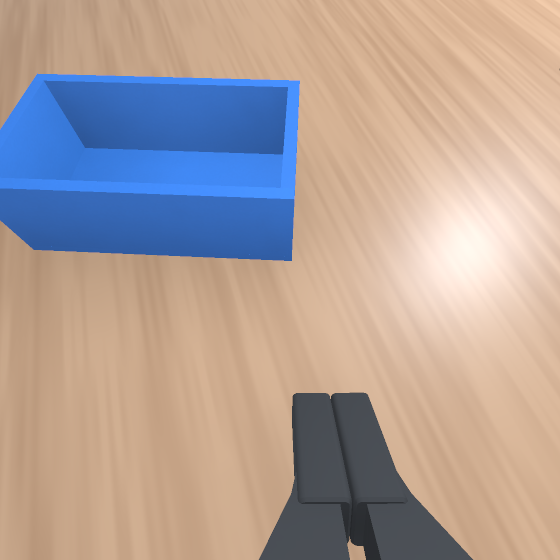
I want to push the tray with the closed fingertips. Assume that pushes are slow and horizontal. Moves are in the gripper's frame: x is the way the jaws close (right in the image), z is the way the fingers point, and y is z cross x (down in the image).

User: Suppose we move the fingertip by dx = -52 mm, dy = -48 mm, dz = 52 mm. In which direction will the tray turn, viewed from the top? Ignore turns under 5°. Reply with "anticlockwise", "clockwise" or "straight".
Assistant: straight

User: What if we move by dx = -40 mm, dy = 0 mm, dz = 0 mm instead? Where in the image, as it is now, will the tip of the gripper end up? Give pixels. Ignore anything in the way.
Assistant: (171, 411)
